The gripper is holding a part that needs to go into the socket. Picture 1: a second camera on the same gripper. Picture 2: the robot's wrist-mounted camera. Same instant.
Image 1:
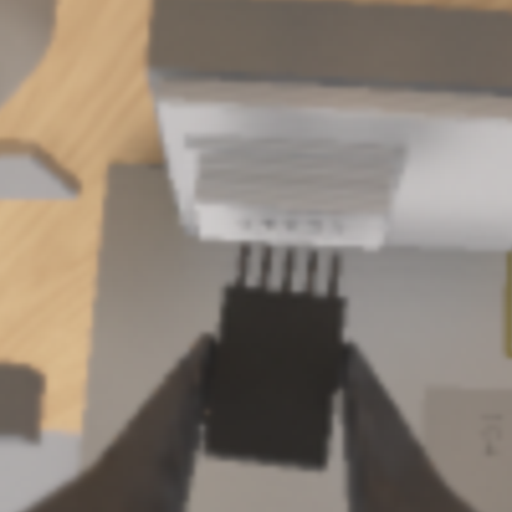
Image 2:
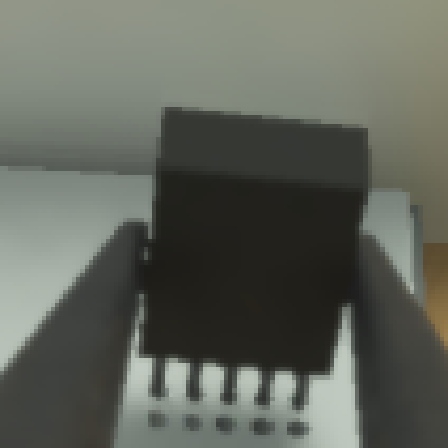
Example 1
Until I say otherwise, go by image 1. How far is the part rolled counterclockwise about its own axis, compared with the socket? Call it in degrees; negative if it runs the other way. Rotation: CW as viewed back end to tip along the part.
0
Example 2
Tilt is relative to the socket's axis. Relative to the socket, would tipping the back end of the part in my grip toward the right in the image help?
Yes
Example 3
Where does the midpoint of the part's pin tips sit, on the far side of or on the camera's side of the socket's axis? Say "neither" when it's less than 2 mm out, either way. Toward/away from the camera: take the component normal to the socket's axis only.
neither
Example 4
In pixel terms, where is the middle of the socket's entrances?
(291, 227)
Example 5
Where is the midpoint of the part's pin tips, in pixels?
(291, 251)
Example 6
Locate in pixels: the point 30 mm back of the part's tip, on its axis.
(266, 445)
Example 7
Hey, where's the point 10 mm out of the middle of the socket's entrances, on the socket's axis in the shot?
(288, 289)
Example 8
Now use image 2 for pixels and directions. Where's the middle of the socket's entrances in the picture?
(228, 409)
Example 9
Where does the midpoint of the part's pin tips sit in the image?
(228, 383)
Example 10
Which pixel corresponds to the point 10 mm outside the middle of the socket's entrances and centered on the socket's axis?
(231, 343)
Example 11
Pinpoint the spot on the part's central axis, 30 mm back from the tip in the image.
(261, 167)
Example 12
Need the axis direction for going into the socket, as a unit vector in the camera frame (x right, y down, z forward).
[0.00, 0.75, 0.66]
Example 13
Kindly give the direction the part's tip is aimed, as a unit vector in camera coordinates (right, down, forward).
[-0.06, 0.75, 0.66]
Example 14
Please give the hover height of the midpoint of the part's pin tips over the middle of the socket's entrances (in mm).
4.0 mm
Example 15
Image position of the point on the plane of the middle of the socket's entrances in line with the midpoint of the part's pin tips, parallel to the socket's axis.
(227, 409)
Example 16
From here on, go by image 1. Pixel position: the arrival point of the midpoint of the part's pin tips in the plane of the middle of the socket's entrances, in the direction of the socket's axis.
(292, 226)
